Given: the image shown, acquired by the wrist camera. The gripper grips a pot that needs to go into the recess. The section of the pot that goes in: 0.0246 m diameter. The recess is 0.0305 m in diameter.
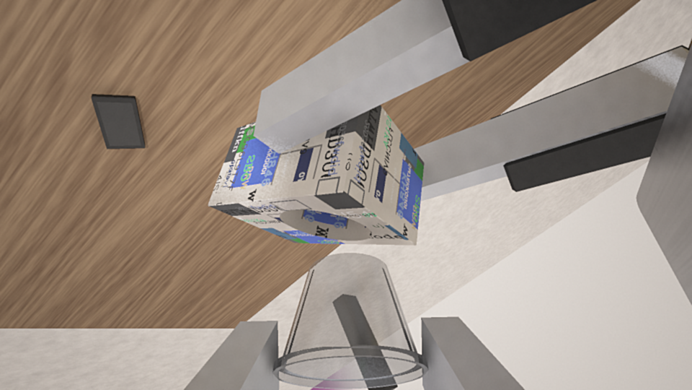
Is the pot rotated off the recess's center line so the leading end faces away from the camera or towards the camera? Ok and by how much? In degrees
away, 20 degrees
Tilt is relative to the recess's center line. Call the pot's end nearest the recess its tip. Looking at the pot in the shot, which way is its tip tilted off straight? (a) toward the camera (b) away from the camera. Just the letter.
b
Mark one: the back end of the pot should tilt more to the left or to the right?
left
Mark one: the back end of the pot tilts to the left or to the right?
right
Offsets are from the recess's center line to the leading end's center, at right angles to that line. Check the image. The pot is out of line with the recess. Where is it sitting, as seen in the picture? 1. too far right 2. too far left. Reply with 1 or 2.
1
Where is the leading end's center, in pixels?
x=348, y=273
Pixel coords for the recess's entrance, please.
x=325, y=227
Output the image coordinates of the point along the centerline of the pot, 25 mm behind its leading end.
x=350, y=363
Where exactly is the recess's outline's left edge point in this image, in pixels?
x=280, y=218
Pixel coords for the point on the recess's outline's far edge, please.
x=325, y=238
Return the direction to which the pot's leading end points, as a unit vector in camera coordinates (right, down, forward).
[-0.02, -0.75, 0.66]
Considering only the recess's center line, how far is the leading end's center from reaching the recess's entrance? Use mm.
13.1 mm
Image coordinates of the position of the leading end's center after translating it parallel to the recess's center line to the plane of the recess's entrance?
x=355, y=232
